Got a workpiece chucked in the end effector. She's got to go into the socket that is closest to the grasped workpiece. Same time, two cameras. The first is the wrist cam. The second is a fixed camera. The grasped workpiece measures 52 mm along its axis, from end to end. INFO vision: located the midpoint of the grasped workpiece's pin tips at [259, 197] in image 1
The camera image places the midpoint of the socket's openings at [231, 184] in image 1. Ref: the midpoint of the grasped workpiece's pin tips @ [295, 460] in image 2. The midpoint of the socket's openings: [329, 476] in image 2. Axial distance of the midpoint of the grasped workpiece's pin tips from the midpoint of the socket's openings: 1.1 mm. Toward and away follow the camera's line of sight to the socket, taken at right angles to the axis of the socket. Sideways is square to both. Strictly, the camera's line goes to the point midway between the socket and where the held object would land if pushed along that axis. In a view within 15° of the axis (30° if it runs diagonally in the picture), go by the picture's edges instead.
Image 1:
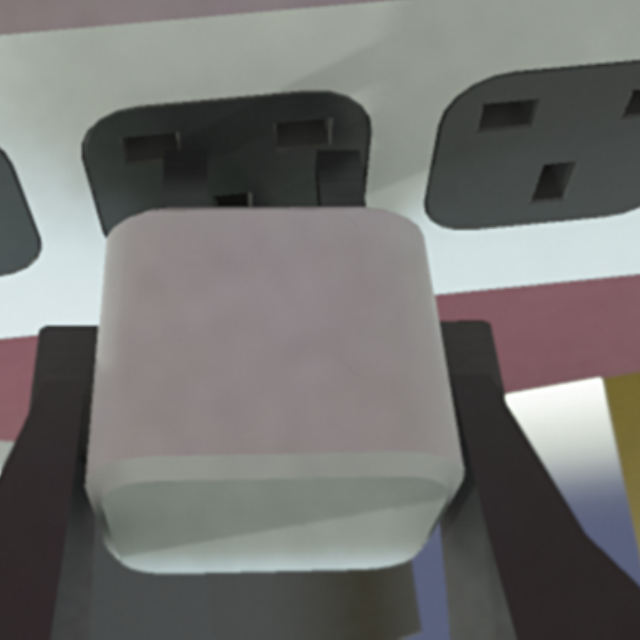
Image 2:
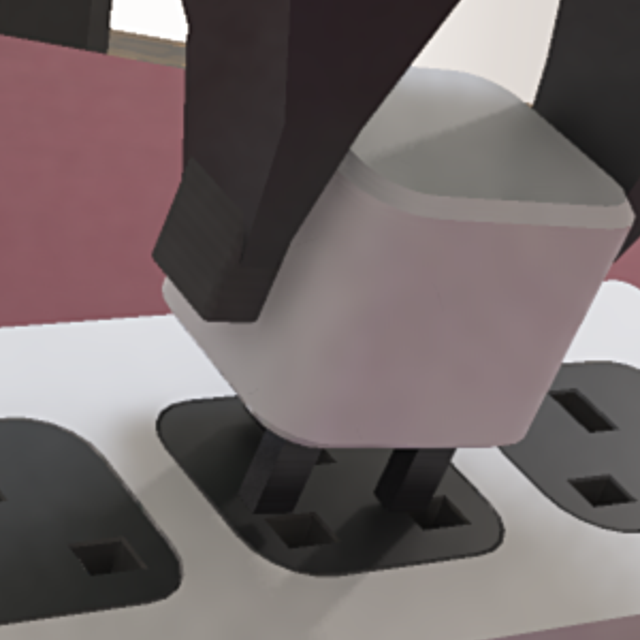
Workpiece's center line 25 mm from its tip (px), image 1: [265, 338]
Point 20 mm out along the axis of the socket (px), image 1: [242, 293]
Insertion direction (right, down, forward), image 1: [-0.10, -0.81, 0.58]
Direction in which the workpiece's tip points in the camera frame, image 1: [-0.03, -0.81, 0.58]
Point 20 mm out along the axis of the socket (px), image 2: [377, 355]
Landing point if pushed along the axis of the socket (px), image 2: [293, 466]
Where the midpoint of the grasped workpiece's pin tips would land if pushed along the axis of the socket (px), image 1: [259, 192]

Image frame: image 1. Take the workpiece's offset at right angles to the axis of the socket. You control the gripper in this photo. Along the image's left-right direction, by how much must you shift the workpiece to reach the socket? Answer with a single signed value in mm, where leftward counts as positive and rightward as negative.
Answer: +4 mm

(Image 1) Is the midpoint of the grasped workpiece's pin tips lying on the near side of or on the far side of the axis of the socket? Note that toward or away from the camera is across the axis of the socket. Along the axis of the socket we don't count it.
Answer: Far side

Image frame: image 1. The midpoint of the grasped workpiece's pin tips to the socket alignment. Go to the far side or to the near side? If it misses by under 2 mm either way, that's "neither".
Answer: Near side

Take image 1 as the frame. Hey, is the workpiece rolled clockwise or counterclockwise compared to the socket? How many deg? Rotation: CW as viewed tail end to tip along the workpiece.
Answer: Clockwise, 3°

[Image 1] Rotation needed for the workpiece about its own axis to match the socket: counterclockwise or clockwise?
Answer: Counterclockwise

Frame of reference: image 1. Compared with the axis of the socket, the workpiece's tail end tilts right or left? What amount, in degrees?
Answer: Left, 4°

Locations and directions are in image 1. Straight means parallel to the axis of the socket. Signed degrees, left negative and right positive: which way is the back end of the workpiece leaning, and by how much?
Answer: -4°
